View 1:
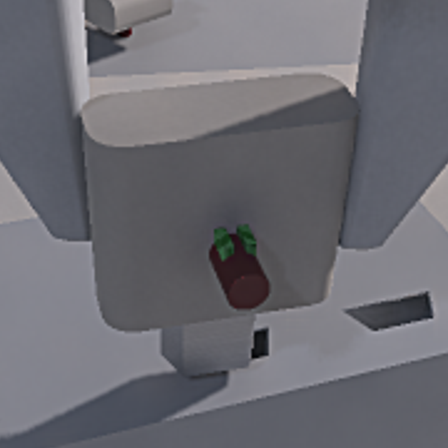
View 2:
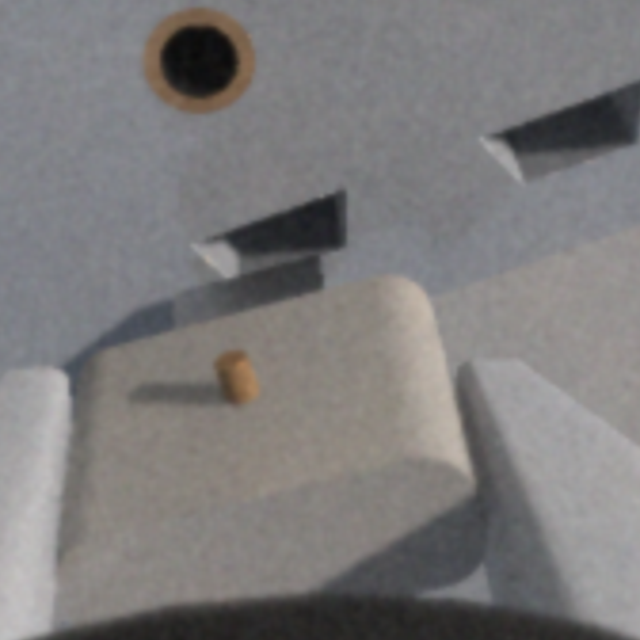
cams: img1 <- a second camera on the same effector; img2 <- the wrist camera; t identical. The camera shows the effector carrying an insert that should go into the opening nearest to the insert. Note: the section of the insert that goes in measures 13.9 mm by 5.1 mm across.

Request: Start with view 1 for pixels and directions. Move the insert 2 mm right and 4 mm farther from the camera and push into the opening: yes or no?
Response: No. Turn the insert 5° counterclockwise, as seen from its rear end. Then make that move, and guide it straight in.
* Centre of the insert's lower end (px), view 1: (211, 361)
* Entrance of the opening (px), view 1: (228, 350)
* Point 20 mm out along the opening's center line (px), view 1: (234, 236)
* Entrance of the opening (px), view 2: (279, 243)
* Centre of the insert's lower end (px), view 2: (254, 295)
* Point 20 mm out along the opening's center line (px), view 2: (290, 361)
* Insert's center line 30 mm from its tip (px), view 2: (267, 492)
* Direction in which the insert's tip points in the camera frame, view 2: [-0.03, -0.52, 0.85]
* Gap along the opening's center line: 2 mm
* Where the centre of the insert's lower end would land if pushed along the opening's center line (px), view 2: (254, 285)
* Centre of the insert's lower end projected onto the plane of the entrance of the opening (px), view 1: (211, 369)
